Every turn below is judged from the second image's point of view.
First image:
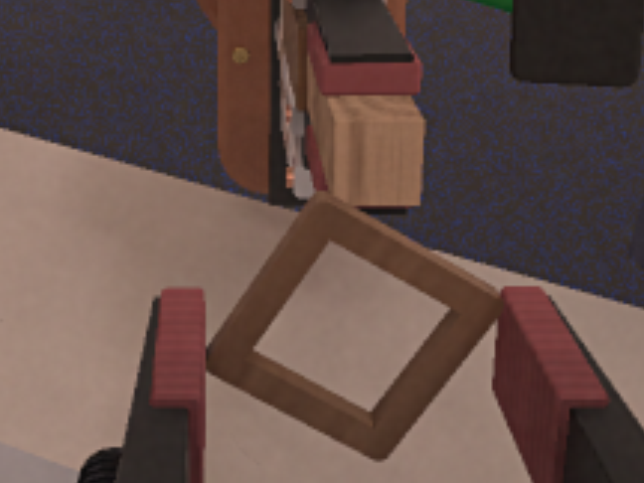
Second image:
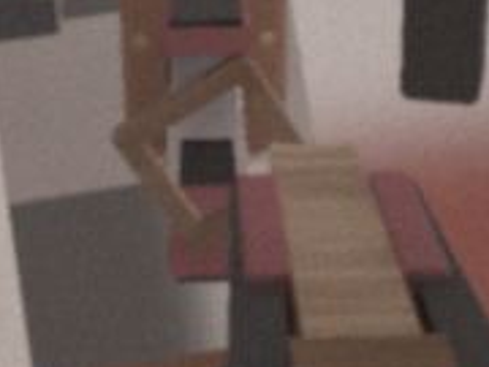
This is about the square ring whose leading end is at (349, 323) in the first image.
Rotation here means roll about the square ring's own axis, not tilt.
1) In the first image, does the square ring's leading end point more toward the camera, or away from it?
away
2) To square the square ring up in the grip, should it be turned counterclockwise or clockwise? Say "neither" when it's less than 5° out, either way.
clockwise
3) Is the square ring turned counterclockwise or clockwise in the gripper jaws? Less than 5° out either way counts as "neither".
counterclockwise
